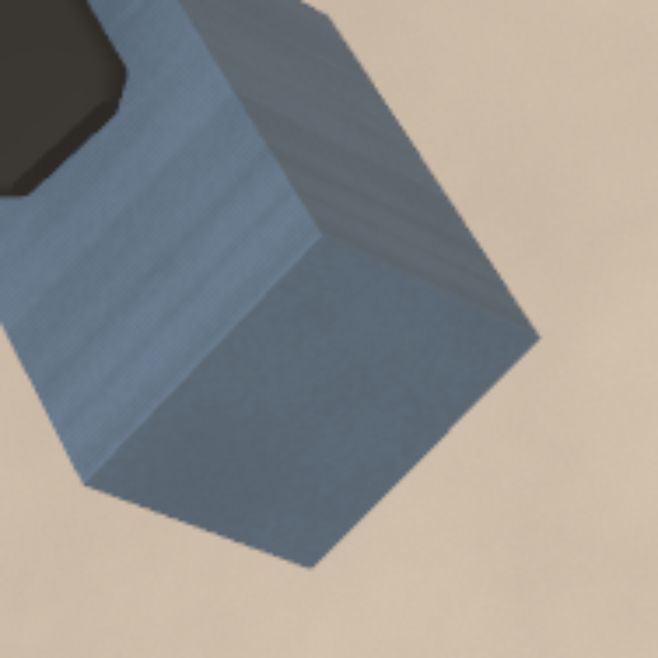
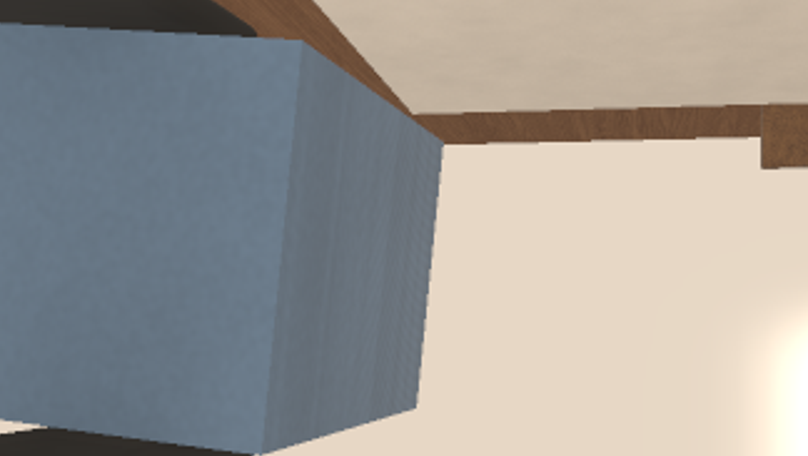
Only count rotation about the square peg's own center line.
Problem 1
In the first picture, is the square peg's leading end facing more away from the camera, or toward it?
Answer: toward
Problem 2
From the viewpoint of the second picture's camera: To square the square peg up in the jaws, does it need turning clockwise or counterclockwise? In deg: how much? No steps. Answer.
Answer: counterclockwise, 6°
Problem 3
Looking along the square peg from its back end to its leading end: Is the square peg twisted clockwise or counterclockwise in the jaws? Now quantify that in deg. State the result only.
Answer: clockwise, 6°
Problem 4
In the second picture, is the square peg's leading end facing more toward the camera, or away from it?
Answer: away
